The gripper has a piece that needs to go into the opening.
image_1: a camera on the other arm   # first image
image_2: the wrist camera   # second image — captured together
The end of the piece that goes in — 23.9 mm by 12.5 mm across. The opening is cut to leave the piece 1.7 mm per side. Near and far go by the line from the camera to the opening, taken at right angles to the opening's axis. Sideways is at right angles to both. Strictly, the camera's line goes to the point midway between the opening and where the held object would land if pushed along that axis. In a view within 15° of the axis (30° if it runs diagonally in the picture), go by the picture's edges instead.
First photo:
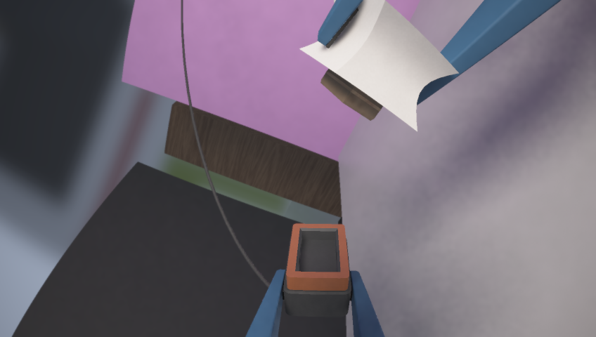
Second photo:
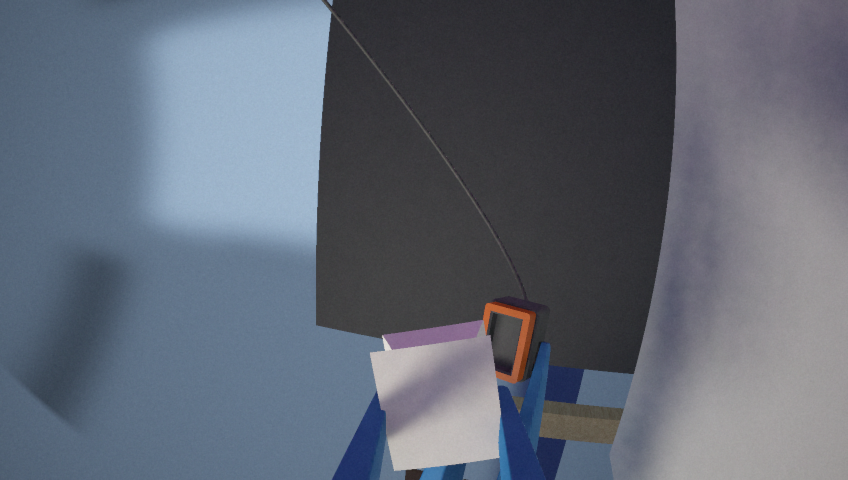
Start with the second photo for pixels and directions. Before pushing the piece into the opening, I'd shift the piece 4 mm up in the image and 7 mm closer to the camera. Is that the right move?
Not yet. That move goes the wrong way. Swing the piece's tail end 16.1° up in the image and 30.2° farther from the camera, pivoting on its leading end. Roll it 19.0° clockwise, as seen from its tail end. Move the piece 4 mm up in the image and 7 mm farther from the camera. Then slide it straight in.

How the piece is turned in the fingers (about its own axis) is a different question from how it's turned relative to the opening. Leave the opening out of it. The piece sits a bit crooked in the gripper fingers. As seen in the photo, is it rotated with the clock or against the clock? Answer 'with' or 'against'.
against

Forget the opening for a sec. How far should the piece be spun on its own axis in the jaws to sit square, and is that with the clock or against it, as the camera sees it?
10.5 degrees with the clock
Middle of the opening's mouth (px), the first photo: (318, 248)
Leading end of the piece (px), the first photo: (343, 100)
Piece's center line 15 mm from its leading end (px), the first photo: (368, 64)
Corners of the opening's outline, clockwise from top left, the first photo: (301, 229), (335, 229), (338, 270), (297, 269)
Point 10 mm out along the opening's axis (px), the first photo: (318, 229)
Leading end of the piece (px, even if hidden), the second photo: (441, 376)
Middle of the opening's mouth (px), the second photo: (501, 343)
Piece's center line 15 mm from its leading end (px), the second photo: (441, 391)
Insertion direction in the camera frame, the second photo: [0.60, 0.03, 0.80]
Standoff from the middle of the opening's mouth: 63 mm
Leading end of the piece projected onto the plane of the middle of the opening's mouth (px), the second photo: (516, 345)
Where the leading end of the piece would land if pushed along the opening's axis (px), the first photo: (337, 246)

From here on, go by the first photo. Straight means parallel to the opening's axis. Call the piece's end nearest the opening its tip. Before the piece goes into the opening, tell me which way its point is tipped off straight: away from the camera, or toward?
Toward

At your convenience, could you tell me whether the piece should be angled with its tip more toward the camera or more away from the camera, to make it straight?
Away
